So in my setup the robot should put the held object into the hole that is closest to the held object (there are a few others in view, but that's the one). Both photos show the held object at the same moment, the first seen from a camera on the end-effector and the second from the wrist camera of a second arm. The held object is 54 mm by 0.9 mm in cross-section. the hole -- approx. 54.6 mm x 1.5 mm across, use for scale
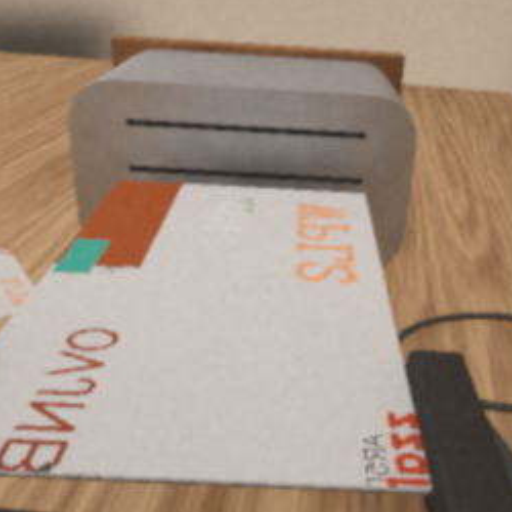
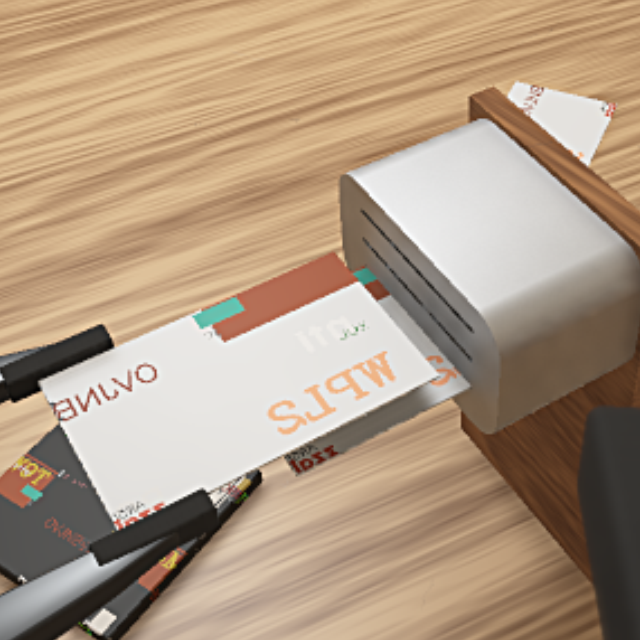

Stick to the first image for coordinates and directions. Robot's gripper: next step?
It's lined up and straight, so guide it straight in.
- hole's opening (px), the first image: (246, 174)
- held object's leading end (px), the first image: (242, 188)
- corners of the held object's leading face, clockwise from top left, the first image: (125, 180), (358, 193), (357, 197), (125, 184)
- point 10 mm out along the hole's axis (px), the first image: (242, 189)
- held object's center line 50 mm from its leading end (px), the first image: (212, 302)
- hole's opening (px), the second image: (414, 296)
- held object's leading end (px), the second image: (384, 311)
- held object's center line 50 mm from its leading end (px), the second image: (213, 391)
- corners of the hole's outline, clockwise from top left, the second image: (364, 238), (470, 356), (470, 360), (364, 242)
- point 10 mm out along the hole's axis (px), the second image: (383, 311)
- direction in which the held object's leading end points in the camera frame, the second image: [0.84, -0.38, 0.39]
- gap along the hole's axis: 9.7 mm
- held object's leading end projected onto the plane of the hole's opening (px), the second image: (414, 296)
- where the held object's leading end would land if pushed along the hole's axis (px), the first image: (246, 174)
